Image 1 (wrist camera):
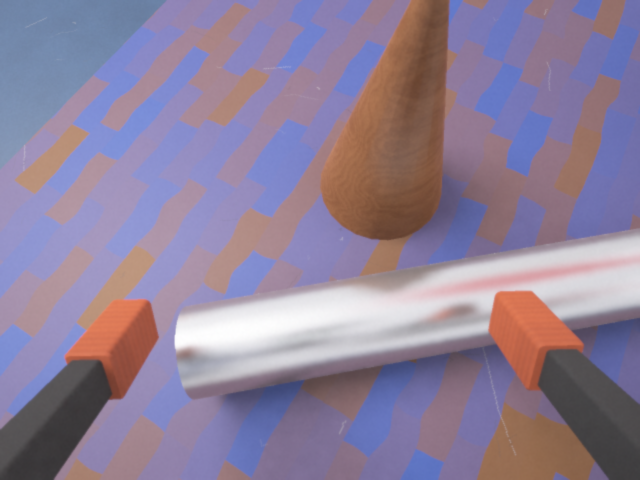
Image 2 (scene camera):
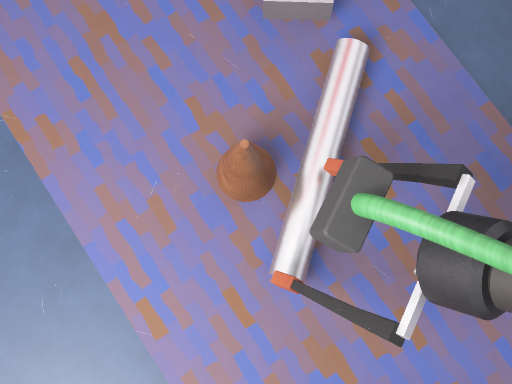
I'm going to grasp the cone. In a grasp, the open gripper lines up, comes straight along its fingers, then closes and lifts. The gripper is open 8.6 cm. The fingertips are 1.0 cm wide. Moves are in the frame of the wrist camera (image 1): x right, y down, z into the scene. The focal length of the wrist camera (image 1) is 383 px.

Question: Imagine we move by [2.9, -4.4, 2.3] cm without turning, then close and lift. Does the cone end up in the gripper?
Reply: No

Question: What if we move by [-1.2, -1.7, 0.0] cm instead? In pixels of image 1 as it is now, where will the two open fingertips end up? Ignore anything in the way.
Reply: [108, 252] and [442, 244]

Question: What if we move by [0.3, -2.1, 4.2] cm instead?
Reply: [212, 237] and [446, 232]

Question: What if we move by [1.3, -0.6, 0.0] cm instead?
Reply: [206, 296] and [541, 288]
